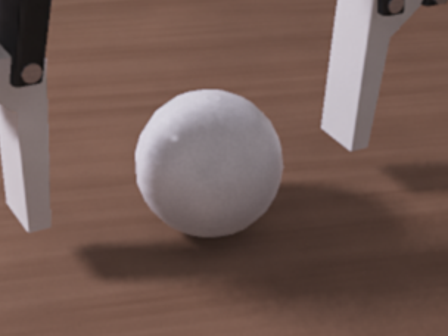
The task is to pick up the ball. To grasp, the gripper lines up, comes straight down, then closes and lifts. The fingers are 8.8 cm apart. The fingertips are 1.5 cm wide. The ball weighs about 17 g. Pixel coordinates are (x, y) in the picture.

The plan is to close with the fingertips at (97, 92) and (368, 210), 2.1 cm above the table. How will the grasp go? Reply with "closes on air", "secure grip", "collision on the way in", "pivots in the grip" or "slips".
secure grip
